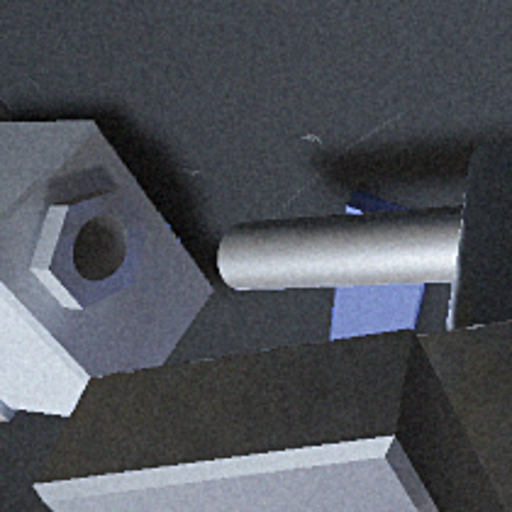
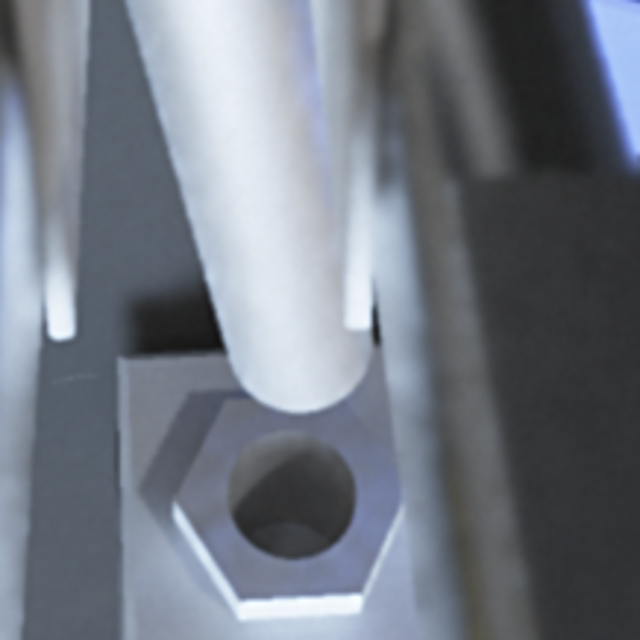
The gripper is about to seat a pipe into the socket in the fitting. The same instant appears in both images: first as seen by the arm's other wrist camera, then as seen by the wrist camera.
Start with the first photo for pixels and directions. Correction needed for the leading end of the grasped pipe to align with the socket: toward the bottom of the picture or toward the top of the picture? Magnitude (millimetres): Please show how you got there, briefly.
Leading end at [243, 255], socket at [101, 247]
Gap along the axis ≈ 33.7 mm
Pushed straight in, it lands at [101, 247]
Its miss has a component of 0.2 px toward the bottom of the picture
Scale that way ≈ 5.39 px/mm
Offset = 0.2 / 5.39 = 0.0 mm
Answer: 0.0 mm
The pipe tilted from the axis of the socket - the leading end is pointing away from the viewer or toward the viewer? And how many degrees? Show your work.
Leading end at [243, 255]
30 mm back along its center line: [381, 247]
If it were straight, that would be at [389, 263]
The difference has a component of 8.1 px toward the viewer
At about 3.12 px/mm, that's 8.1 / 3.12 = 2.6 mm
Its back end leans asin(2.6 / 30) = 5° that way, so its leading end points away from the viewer
Answer: Away, 5°
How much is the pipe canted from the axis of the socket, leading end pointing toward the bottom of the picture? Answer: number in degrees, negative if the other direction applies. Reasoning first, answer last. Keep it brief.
Leading end at [243, 255]
30 mm back along its center line: [381, 247]
If it were straight, that would be at [389, 263]
The difference has a component of 15.1 px toward the top of the picture
At about 6.17 px/mm, that's 15.1 / 6.17 = 2.4 mm
Its back end leans asin(2.4 / 30) = 5° that way, so its leading end points toward the bottom of the picture
Answer: 5
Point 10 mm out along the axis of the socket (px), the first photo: [141, 249]
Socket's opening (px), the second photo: [291, 494]
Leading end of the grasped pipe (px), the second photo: [300, 342]
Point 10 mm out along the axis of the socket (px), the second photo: [293, 454]
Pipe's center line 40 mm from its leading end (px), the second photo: [242, 77]
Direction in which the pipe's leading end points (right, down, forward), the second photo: [0.15, 0.63, 0.76]
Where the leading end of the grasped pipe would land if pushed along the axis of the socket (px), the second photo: [292, 494]
